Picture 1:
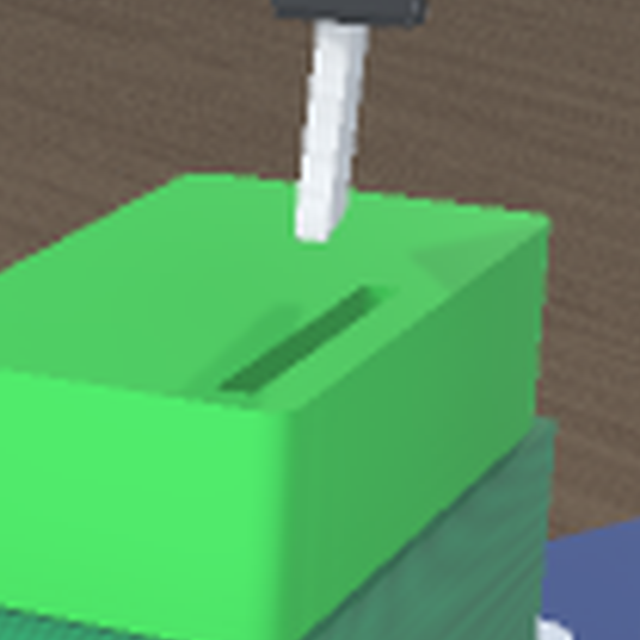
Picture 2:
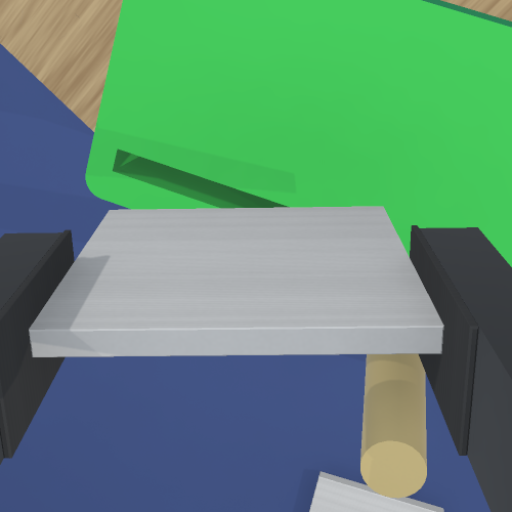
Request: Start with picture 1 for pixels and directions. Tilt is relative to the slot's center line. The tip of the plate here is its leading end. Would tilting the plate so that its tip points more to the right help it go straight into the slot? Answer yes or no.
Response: yes
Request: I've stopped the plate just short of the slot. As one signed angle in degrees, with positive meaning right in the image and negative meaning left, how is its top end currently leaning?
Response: 3.4°
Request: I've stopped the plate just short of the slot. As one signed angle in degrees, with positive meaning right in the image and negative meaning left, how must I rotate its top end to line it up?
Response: -3.4°
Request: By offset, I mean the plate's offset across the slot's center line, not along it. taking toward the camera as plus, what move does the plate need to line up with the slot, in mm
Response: +6 mm
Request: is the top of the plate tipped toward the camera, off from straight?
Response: no
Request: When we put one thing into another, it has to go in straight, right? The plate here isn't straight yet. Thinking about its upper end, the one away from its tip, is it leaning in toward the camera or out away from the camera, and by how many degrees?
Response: Out away from the camera, 10.3 degrees.
